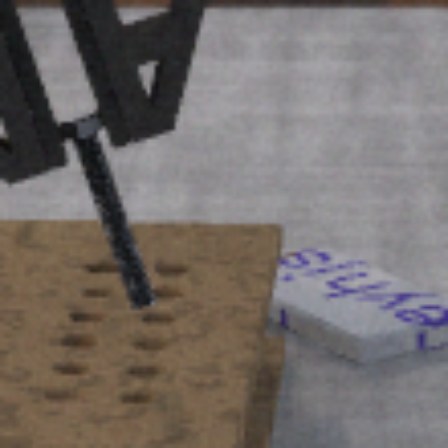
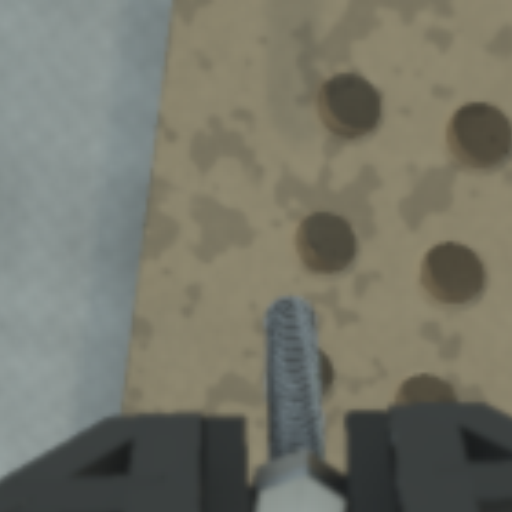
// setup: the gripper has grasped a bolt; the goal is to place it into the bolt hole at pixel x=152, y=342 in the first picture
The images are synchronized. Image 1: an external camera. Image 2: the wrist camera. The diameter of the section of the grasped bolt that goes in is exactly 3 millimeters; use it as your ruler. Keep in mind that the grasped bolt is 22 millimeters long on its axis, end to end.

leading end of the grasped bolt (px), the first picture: (144, 305)
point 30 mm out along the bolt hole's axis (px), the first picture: (143, 74)
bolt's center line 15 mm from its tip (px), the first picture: (97, 173)
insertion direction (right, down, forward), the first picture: [0.06, 0.99, 0.16]
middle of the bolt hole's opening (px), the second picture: (302, 374)
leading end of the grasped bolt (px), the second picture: (290, 317)
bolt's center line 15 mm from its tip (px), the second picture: (296, 449)
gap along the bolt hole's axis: 6.3 mm
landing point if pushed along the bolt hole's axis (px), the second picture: (319, 282)
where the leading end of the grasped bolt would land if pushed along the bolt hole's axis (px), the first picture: (146, 361)
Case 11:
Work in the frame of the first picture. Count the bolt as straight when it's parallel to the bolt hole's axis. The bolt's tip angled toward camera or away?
toward
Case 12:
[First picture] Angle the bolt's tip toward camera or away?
away
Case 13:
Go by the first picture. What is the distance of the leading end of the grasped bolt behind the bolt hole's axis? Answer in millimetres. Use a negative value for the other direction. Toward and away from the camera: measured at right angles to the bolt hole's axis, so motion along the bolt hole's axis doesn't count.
-6.0
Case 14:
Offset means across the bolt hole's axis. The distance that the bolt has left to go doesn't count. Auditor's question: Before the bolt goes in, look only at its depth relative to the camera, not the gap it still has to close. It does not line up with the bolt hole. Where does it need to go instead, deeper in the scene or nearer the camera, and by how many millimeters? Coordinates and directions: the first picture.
Deeper in the scene, 6.0 mm
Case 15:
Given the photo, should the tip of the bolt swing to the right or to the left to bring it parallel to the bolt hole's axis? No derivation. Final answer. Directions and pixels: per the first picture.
left
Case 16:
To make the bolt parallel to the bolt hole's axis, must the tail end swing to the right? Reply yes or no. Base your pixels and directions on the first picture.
yes
